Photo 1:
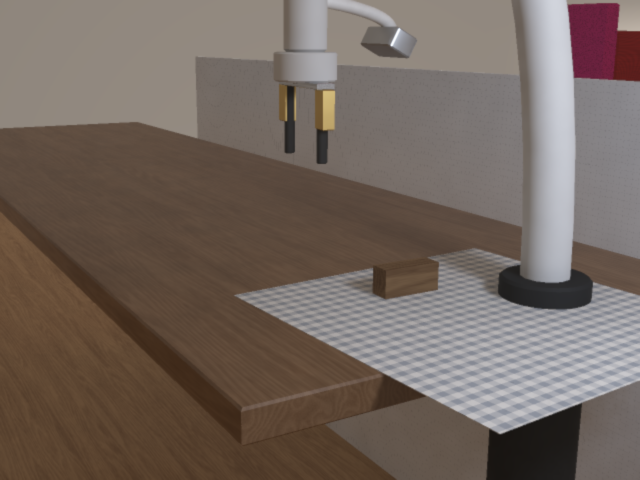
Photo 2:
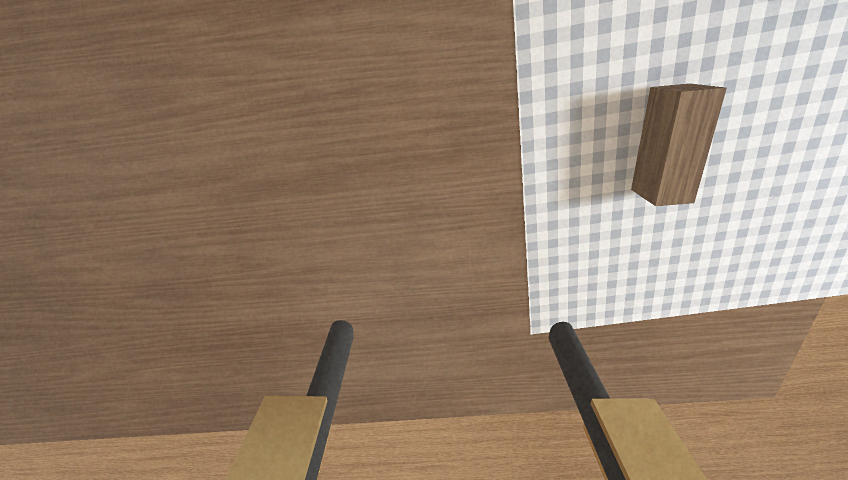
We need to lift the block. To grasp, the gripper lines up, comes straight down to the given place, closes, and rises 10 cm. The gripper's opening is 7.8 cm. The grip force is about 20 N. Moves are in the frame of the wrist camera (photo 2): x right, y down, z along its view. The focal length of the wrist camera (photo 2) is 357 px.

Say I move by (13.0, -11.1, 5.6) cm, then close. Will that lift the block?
Yes.

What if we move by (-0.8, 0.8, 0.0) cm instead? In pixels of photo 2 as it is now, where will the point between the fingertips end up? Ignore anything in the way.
(431, 351)

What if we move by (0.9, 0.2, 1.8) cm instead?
(467, 324)

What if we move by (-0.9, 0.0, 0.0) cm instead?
(427, 331)

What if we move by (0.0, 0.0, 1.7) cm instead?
(448, 320)

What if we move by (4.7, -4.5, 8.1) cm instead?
(515, 225)

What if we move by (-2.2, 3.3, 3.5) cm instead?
(401, 378)

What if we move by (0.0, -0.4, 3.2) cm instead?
(446, 305)
